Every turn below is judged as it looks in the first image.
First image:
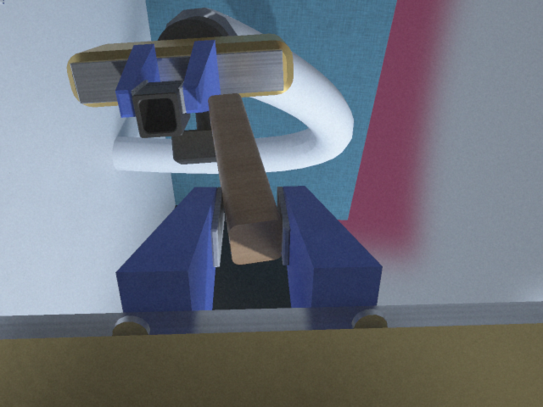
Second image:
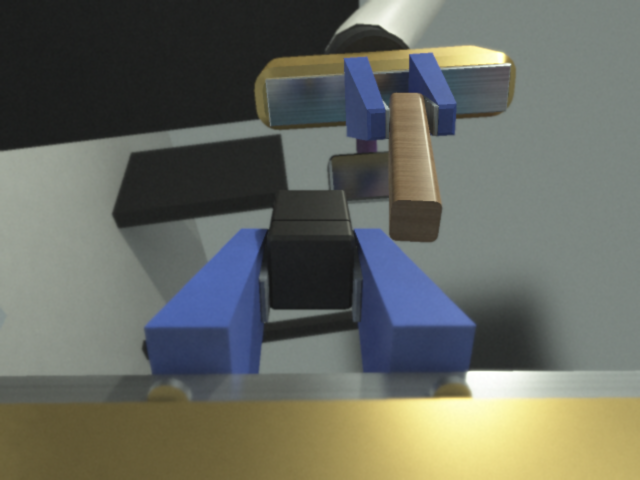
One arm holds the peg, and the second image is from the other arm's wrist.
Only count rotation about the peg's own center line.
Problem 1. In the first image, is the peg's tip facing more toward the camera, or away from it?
away

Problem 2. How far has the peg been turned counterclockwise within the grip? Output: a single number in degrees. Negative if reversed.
2
